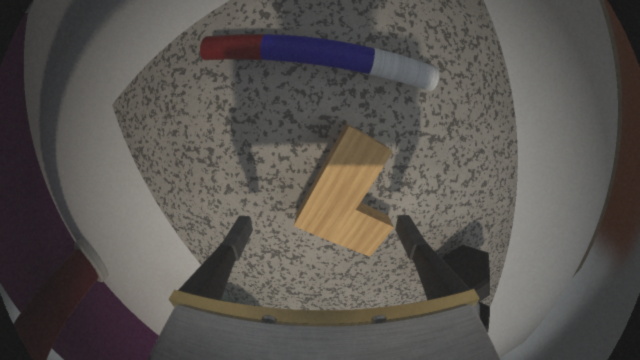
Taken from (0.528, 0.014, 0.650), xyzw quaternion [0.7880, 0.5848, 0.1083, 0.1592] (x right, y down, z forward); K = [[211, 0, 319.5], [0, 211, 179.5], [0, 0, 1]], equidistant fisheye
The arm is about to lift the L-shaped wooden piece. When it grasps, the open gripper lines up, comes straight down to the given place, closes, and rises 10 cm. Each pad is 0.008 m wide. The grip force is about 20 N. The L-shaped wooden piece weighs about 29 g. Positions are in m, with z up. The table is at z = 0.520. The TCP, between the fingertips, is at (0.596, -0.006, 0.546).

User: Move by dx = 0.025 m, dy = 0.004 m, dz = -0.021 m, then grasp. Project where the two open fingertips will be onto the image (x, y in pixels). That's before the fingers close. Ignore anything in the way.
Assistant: (279, 233) and (396, 232)

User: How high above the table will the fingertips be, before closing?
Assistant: 0.005 m

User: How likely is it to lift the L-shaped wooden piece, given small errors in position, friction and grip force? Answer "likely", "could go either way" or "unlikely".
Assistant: unlikely

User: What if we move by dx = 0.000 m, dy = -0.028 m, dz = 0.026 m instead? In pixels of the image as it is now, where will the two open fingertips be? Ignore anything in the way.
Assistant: (201, 255) and (358, 264)
